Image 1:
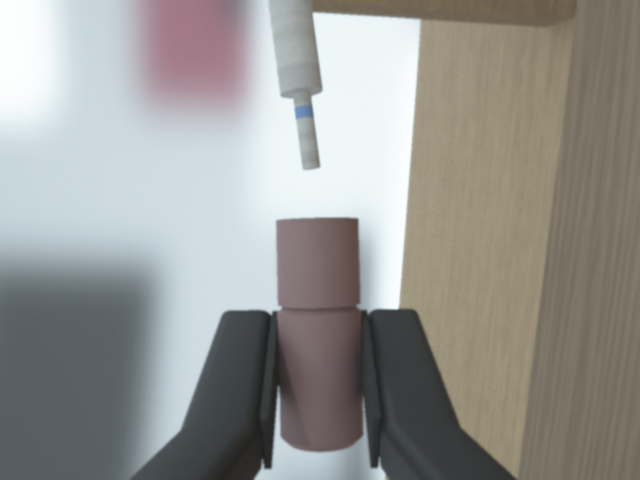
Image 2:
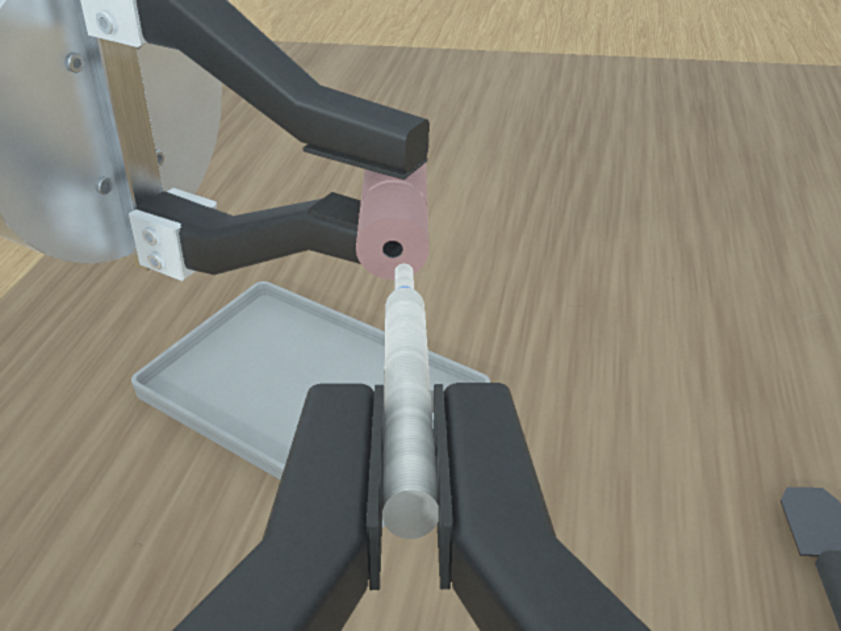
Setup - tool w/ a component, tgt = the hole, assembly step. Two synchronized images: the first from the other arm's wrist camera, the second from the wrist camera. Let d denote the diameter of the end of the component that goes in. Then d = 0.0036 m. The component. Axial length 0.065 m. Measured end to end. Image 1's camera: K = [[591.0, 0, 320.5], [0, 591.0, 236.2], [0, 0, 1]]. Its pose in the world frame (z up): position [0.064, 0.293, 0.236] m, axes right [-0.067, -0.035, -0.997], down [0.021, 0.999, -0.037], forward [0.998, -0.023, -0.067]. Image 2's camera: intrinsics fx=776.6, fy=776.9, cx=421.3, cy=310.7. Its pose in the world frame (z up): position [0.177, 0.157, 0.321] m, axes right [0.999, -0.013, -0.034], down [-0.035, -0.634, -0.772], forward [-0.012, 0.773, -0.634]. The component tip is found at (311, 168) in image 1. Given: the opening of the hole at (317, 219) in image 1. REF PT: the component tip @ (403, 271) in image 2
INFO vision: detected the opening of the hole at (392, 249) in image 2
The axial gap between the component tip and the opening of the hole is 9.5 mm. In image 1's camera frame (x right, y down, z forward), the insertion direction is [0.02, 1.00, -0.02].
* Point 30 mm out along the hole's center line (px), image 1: (313, 54)
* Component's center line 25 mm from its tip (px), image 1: (294, 36)
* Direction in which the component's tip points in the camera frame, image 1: [0.13, 0.99, -0.04]
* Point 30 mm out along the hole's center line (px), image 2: (389, 340)
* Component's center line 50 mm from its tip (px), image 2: (408, 435)
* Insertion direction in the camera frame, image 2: [-0.01, -0.59, 0.81]
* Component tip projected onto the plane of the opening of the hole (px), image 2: (404, 246)
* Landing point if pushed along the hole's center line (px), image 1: (312, 220)
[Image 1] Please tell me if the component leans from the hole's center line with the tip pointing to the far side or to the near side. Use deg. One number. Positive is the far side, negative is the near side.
-1
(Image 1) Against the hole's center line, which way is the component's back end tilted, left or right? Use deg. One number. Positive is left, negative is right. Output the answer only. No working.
6
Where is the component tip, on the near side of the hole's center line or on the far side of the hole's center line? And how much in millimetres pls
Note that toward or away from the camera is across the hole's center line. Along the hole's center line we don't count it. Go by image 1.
Far side, 2.4 mm
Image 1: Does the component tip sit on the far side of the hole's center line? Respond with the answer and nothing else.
Yes
